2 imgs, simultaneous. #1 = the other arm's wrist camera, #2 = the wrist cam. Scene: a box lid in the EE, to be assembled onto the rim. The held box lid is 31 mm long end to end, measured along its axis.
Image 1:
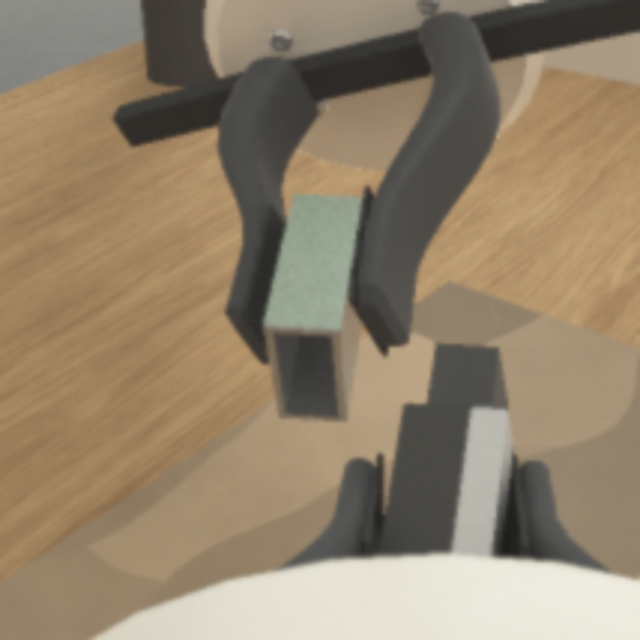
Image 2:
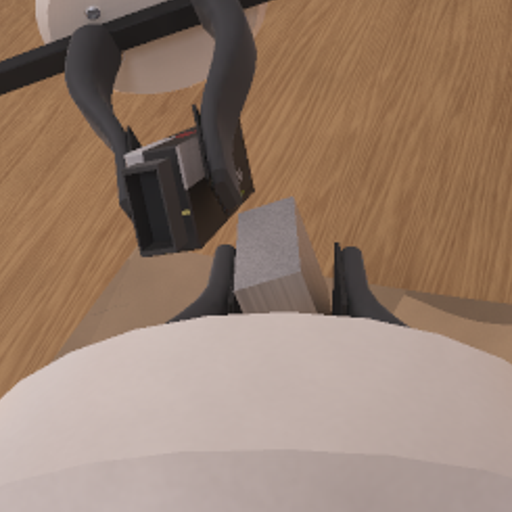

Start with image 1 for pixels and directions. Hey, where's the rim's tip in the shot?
(474, 376)
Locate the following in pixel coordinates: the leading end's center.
(307, 377)
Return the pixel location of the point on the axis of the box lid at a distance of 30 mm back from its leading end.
(330, 249)
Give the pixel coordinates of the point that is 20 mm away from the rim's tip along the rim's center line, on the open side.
(489, 259)
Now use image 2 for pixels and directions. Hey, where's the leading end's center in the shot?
(284, 251)
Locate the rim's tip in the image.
(148, 211)
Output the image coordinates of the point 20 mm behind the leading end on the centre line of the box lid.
(287, 301)
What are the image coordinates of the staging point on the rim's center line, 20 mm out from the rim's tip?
(118, 232)
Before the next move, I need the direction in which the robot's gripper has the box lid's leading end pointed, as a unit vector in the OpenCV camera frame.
[-0.03, -0.28, 0.96]
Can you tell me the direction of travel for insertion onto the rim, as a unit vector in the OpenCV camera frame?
[0.13, -0.05, 0.99]
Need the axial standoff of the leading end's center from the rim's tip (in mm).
4 mm
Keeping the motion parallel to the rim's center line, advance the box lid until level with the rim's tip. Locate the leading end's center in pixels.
(286, 247)
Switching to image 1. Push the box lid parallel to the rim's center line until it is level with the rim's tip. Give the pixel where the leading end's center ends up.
(303, 397)
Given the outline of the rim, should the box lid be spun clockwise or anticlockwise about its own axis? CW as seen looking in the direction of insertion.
clockwise
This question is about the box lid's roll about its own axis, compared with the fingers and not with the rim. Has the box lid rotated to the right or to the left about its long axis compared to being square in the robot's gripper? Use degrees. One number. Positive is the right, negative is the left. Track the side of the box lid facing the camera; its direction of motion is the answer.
20
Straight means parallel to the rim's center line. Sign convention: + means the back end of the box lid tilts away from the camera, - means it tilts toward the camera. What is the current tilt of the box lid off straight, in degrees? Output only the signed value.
+16
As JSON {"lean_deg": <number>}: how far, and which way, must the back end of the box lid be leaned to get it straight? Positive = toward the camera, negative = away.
{"lean_deg": 16}
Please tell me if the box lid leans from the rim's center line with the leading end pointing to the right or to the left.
right
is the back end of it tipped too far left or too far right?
left
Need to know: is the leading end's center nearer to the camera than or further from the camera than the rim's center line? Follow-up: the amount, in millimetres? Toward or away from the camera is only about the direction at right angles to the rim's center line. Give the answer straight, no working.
further, 19 mm
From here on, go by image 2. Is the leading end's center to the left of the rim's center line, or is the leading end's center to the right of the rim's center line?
right
